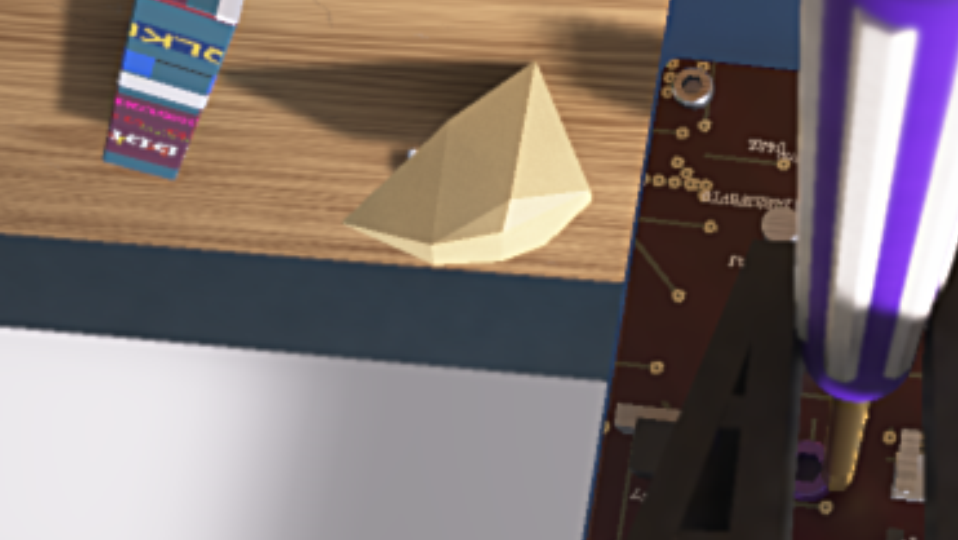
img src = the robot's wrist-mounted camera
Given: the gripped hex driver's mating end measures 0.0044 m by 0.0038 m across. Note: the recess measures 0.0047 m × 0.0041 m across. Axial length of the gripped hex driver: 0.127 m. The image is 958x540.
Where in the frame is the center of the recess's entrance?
(806, 467)

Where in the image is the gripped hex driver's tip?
(836, 478)

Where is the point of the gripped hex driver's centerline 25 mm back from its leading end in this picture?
(844, 432)

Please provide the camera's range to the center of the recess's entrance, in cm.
18.3 cm

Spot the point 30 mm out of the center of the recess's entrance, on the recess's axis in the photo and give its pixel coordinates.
(792, 428)

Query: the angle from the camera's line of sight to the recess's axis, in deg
9

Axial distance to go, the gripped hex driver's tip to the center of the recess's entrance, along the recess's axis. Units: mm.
Can't tell exactly from nearly end-on: roughly 0 to 16 mm. A look from the side would help.

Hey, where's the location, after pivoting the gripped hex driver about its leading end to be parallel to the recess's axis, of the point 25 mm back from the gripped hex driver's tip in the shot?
(829, 447)

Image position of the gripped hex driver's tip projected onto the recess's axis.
(806, 466)

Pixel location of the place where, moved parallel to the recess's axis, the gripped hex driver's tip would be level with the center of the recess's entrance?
(836, 478)

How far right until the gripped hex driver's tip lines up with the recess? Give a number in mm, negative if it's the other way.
-4.3

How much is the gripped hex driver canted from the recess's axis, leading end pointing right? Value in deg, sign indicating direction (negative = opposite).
-4

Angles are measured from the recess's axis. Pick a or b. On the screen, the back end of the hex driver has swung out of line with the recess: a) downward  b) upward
b

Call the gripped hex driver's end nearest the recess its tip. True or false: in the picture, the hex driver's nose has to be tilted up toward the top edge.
True

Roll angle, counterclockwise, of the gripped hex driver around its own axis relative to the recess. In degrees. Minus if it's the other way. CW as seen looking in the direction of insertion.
5

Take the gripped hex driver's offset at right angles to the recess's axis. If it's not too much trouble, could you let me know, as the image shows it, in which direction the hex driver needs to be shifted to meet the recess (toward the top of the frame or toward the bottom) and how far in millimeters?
Toward the top of the frame, 1.6 mm

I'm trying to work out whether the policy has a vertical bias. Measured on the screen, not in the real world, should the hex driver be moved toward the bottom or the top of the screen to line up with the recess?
Top
